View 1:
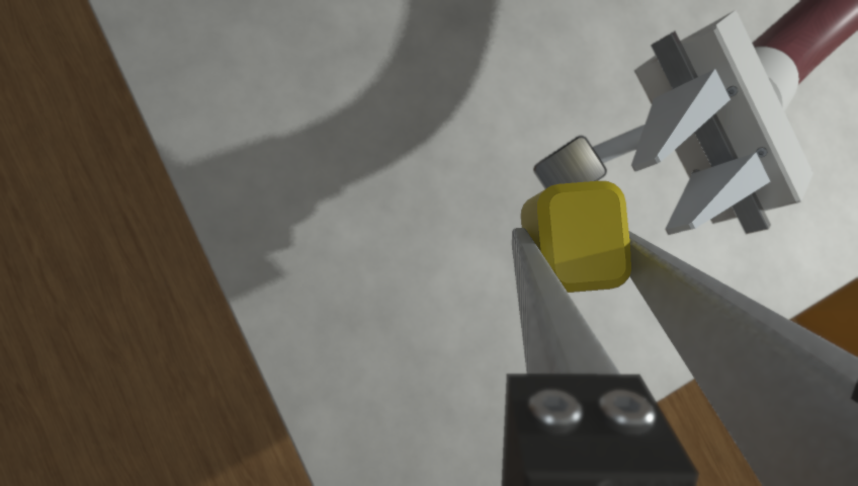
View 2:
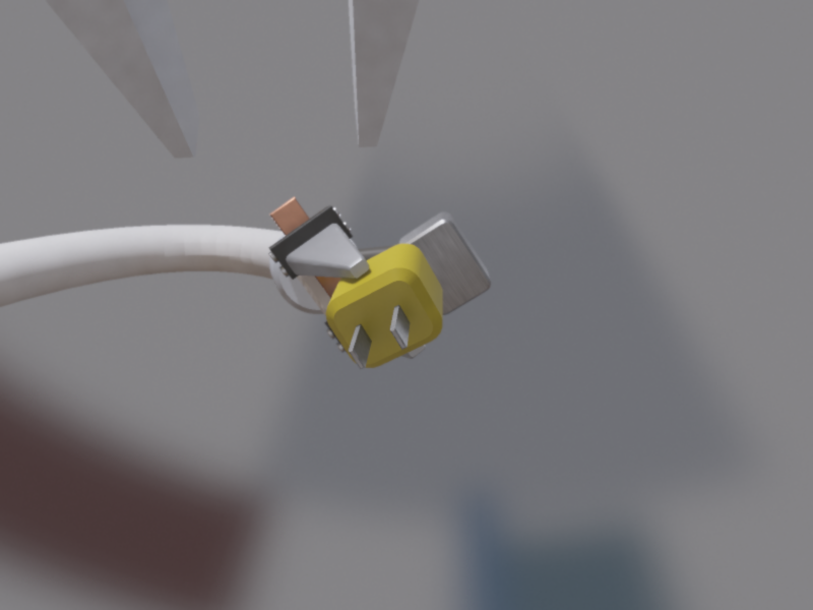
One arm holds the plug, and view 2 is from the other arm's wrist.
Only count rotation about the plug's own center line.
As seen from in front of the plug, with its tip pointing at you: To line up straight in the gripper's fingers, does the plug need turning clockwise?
No
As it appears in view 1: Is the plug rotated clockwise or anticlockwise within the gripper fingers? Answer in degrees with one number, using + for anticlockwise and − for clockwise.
4.6
